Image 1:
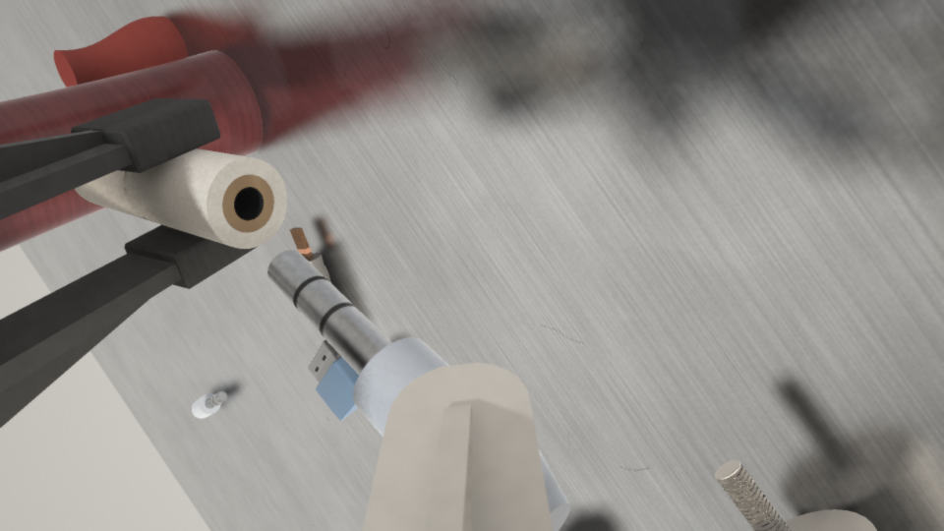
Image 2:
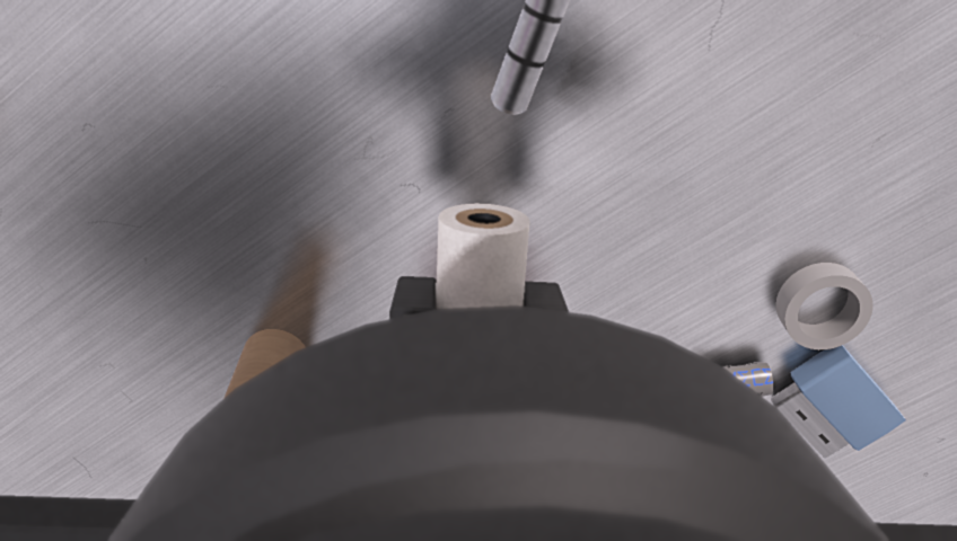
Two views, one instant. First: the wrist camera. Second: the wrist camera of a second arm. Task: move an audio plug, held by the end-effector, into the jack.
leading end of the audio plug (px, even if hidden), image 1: (282, 264)
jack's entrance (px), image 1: (249, 203)
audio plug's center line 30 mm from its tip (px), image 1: (391, 375)
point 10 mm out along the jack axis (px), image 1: (280, 211)
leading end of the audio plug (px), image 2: (506, 108)
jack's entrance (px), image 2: (484, 218)
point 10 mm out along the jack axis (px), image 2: (487, 168)
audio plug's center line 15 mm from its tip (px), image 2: (538, 23)
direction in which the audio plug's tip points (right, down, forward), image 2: [-0.32, 0.77, 0.55]
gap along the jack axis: 23.8 mm
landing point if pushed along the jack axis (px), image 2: (497, 239)
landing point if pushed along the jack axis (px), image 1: (203, 239)

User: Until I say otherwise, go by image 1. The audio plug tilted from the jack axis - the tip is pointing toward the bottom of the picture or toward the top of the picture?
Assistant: up

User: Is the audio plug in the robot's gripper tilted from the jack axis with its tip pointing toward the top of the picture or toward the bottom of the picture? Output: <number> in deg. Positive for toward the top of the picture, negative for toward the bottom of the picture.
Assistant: +20

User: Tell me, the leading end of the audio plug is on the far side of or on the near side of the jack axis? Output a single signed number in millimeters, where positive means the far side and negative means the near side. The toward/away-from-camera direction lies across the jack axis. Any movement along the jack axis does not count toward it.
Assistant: -7.2

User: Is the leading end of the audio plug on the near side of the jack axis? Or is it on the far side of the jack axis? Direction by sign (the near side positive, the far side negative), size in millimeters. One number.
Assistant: +7.2

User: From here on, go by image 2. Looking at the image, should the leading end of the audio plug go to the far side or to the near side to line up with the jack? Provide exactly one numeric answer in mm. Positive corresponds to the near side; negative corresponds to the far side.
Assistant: -10.9

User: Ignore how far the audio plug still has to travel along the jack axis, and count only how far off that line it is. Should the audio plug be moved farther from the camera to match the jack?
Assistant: Yes

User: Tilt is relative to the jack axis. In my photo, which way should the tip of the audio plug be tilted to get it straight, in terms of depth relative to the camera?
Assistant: Toward the camera
